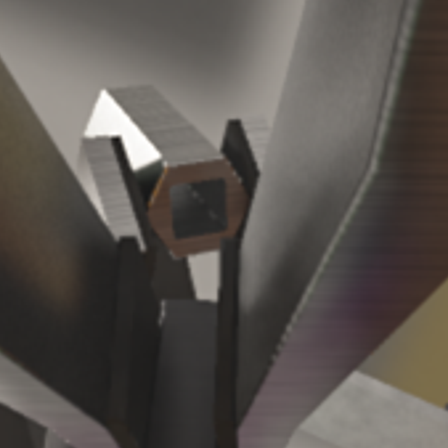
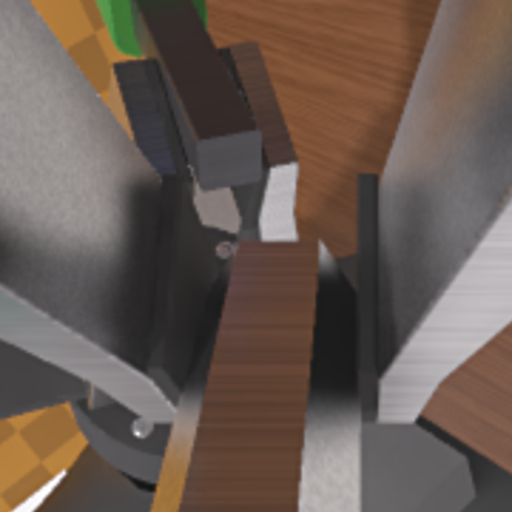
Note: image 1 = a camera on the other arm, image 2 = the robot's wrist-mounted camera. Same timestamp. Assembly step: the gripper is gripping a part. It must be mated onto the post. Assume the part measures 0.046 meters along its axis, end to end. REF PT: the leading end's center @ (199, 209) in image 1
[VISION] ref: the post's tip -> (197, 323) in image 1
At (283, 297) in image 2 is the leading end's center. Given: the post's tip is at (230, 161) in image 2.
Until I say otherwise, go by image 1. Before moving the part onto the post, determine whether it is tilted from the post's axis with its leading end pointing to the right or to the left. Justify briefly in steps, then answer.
Leading end at (199, 209)
30 mm back along its center line: (151, 152)
If it were straight, that would be at (209, 115)
The difference has a component of 54.7 px to the left
At about 5.16 px/mm, that's 54.7 / 5.16 = 10.6 mm
Its rear end leans asin(10.6 / 30) = 21° that way, so its leading end points to the right
Answer: right
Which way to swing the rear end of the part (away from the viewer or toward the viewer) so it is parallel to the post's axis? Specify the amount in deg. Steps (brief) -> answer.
Leading end at (199, 209)
30 mm back along its center line: (151, 152)
If it were straight, that would be at (209, 115)
The difference has a component of 35.5 px away from the viewer
At about 4.5 px/mm, that's 35.5 / 4.5 = 7.9 mm
Its rear end leans asin(7.9 / 30) = 15° that way, so its leading end points toward the viewer
Answer: 15° toward
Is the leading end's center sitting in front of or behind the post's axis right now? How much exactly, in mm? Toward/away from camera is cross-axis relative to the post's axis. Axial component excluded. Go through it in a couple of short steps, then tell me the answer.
Leading end at (199, 209), post at (197, 323)
Gap along the axis ≈ 28.4 mm
Pushed straight on, it lands at (187, 325)
Its miss has a component of 2.6 px away from the viewer
Scale that way ≈ 4.83 px/mm
Offset = 2.6 / 4.83 = 0.5 mm
Answer: 0.5 mm behind
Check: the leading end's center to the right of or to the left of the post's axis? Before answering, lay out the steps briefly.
Leading end at (199, 209), post at (197, 323)
Gap along the axis ≈ 28.4 mm
Pushed straight on, it lands at (187, 325)
Its miss has a component of 9.7 px to the left
Scale that way ≈ 6.79 px/mm
Offset = 9.7 / 6.79 = 1.4 mm
Answer: left
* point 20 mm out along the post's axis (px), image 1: (205, 238)
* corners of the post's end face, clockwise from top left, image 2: (196, 141), (261, 129), (262, 180), (200, 193)
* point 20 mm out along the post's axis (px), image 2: (273, 253)
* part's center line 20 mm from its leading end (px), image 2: (269, 402)
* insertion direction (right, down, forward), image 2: [-0.38, -0.71, 0.59]
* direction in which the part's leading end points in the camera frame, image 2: [0.00, -0.59, 0.81]
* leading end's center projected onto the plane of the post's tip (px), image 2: (220, 161)
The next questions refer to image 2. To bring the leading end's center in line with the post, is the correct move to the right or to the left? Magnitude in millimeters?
1.3 mm right
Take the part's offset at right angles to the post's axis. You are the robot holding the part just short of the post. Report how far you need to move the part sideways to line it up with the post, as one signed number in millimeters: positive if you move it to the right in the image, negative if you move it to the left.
+1.3 mm
